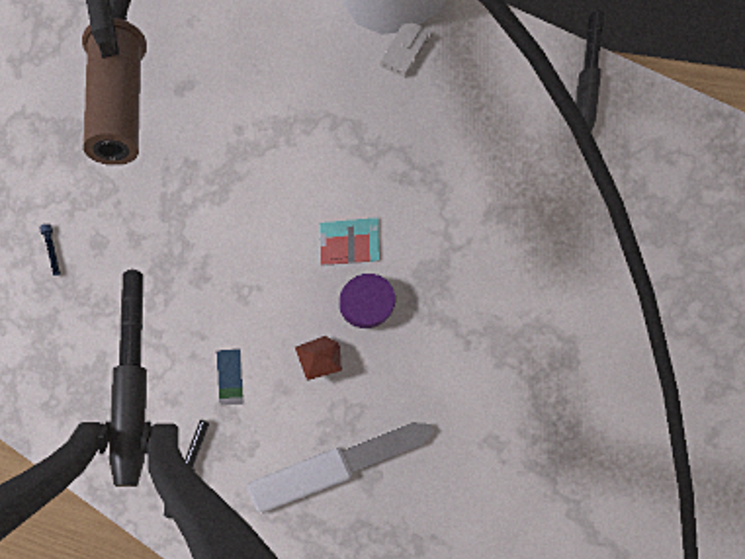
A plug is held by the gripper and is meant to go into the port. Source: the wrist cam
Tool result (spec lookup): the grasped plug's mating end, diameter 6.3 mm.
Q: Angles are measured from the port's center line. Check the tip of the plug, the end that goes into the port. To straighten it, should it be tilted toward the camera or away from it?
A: Toward the camera
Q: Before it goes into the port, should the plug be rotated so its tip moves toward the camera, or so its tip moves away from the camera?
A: It should be rotated so its tip moves toward the camera.
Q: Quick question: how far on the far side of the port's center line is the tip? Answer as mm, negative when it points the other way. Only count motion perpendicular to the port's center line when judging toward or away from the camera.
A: 16.9
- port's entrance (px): (111, 150)
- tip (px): (133, 272)
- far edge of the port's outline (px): (111, 157)
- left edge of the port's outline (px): (98, 149)
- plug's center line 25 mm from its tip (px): (130, 353)
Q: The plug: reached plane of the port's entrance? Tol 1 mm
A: no
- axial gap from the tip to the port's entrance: 28.0 mm
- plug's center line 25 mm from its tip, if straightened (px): (130, 355)
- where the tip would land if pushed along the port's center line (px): (135, 184)
